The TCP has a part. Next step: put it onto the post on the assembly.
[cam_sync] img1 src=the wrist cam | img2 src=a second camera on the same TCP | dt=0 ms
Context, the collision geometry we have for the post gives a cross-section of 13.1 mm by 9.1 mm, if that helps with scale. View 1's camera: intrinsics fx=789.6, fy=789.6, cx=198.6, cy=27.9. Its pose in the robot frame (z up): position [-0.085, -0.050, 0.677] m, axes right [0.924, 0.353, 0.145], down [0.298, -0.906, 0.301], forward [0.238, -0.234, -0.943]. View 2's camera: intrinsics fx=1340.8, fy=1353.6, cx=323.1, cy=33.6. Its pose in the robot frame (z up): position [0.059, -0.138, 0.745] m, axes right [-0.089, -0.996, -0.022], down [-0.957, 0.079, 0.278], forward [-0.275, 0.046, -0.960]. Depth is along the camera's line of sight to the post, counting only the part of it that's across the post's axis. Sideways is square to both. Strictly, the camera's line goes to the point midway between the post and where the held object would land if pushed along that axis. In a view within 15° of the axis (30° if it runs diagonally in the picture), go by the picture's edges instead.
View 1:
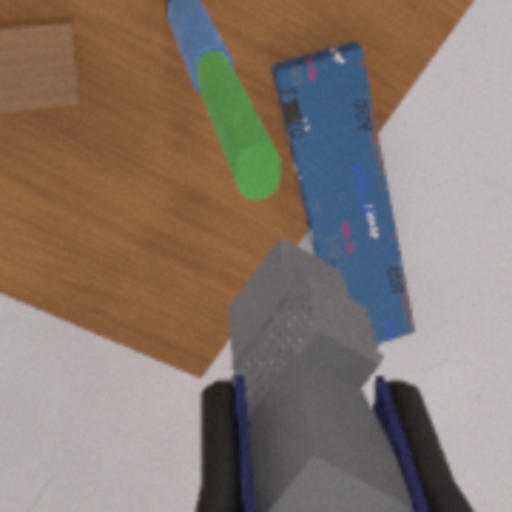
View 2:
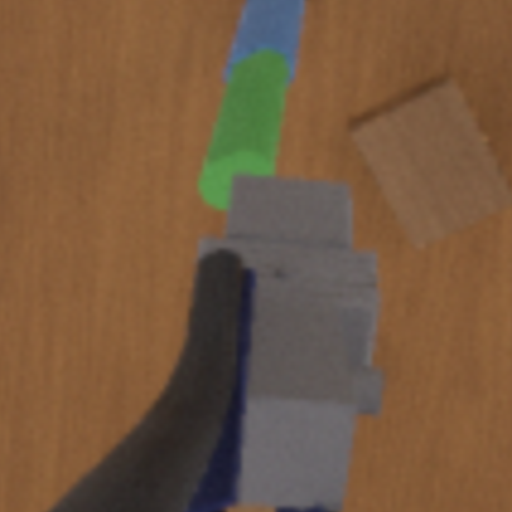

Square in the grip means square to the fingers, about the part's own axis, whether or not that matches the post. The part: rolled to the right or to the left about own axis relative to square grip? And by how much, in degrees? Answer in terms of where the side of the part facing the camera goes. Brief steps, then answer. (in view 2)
Across its leading end, its midline runs from (228, 211) to (346, 222)
Square in the fingers, that would run from (235, 239) to (341, 194)
So it's rolled about 32° to the right
=> 32° right

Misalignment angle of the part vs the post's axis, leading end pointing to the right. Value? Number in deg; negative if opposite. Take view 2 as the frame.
-3

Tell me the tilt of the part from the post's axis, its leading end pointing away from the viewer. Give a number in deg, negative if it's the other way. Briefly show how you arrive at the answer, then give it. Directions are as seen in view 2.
If it were straight, the part would be seen about 24° from end-on
It's seen about 33° from end-on
Its tail end leans 33 - 24 = 9° away from the viewer, so its leading end points toward the viewer
=> -9

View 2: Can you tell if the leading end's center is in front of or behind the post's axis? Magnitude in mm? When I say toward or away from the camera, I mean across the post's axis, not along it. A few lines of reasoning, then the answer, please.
View 2: leading end at (287, 217), post at (235, 180)
View 1: leading end at (284, 291), post at (258, 172)
Let g be the gap along the axis, d the offset away from view 2's camera, and s the offset to the right in view 2
s ≈ 9.2 mm
In view 2 it looks 3.6 mm out along the axis: 0.39 g + 0.92 d - 0.05 s = 3.6
In view 1 it looks 21.3 mm out along the axis: 0.51 g - 0.74 d + 0.44 s = 21.3
Solving: g = 24.9 mm, d = -6.1 mm
=> 6.1 mm in front

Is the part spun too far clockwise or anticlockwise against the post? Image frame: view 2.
clockwise
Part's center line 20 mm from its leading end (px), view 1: (298, 364)
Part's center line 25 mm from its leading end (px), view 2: (283, 318)
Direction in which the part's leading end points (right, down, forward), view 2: [0.00, -0.42, 0.91]
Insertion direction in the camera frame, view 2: [0.02, -0.28, 0.96]
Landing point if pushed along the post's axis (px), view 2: (294, 156)
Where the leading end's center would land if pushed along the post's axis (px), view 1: (255, 218)

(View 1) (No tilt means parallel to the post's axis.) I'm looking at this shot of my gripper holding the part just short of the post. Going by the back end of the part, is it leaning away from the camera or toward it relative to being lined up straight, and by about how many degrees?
Toward the camera, 6°

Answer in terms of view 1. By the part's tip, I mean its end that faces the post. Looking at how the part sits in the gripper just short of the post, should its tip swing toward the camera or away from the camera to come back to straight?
Its tip should swing 6° toward the camera.
